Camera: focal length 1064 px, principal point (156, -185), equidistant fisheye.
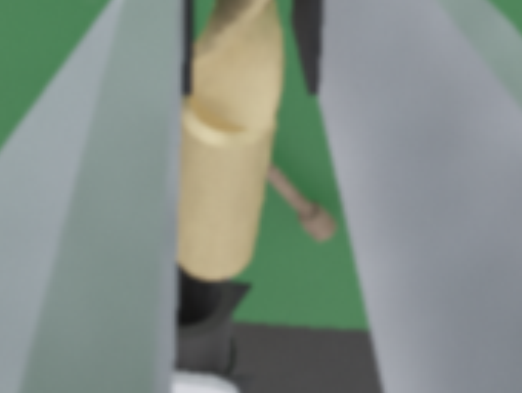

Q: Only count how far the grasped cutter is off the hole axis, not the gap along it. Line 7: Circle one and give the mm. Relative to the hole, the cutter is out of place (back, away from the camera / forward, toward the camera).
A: Forward, toward the camera, 1.5 mm
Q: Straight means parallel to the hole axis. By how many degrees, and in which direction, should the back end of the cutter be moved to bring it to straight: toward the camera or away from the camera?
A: 5.0°, away from the camera
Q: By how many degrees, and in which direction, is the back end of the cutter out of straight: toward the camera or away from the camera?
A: 5.0°, toward the camera
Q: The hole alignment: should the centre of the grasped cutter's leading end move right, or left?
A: Left
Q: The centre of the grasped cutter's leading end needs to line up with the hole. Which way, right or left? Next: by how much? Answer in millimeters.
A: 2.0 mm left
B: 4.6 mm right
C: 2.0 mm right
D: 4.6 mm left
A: D
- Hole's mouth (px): (183, 294)
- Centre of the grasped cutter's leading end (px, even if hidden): (212, 247)
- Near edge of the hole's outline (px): (181, 326)
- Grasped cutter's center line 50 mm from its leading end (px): (233, 55)
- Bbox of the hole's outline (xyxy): [145, 264, 220, 326]
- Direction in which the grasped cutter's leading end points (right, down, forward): [-0.01, 0.78, 0.63]
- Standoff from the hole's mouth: 17.9 mm
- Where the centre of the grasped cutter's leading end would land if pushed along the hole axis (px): (209, 302)
